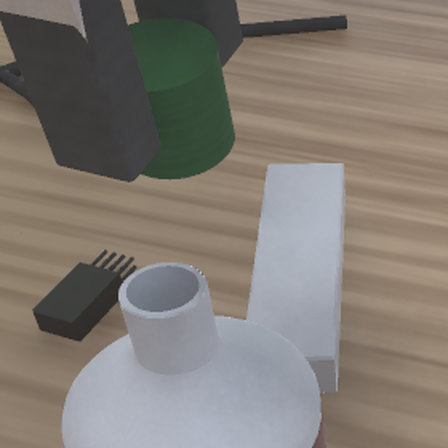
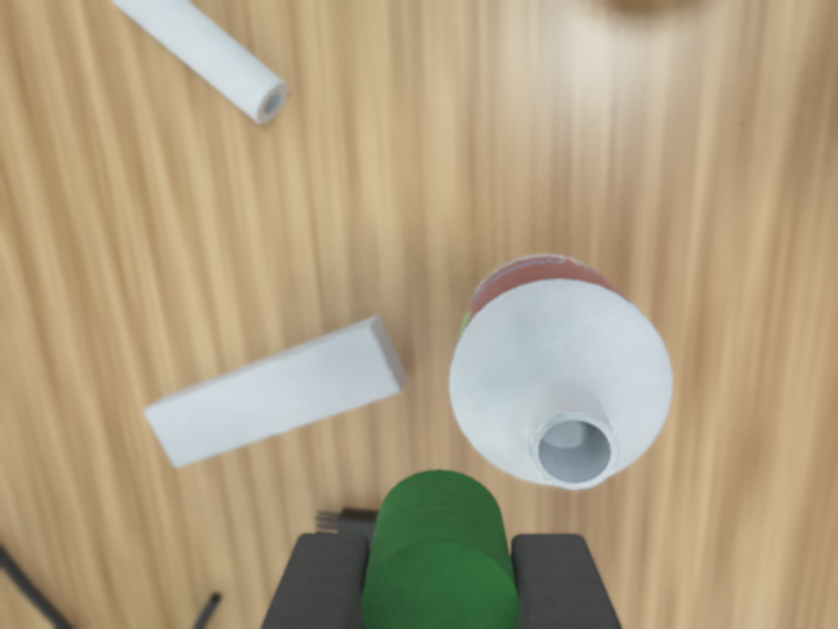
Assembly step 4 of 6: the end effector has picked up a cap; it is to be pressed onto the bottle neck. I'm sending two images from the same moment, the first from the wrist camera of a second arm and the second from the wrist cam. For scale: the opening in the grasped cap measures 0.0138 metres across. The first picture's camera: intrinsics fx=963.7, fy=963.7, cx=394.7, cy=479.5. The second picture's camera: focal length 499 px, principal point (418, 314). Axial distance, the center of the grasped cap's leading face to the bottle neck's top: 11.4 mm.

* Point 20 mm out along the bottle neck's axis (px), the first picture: (131, 162)
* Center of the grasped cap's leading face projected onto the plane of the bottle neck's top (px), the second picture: (448, 476)
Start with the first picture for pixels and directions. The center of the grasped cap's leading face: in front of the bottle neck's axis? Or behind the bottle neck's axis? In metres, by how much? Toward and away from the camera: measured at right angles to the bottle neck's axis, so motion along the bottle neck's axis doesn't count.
0.018 m behind
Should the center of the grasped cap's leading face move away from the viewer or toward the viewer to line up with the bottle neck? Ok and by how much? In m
0.018 m toward
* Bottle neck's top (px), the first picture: (162, 288)
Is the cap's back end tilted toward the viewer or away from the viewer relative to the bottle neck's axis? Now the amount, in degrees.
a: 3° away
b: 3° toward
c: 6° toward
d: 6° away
c
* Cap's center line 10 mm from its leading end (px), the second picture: (439, 580)
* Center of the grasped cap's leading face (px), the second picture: (439, 524)
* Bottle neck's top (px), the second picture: (574, 452)
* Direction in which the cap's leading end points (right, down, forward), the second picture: [0.04, -0.23, 0.97]
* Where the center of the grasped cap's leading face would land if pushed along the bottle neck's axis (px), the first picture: (191, 209)
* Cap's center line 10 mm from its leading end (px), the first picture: (162, 82)
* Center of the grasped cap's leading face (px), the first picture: (178, 143)
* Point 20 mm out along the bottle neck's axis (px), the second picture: (599, 547)
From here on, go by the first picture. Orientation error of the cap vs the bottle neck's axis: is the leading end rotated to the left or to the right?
Right
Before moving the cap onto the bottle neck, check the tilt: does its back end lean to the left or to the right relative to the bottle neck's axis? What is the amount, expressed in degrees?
3° left
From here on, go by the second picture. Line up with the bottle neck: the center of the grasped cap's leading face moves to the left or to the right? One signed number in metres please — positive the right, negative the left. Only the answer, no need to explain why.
0.019
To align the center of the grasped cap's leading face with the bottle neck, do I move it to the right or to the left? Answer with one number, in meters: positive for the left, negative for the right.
-0.019
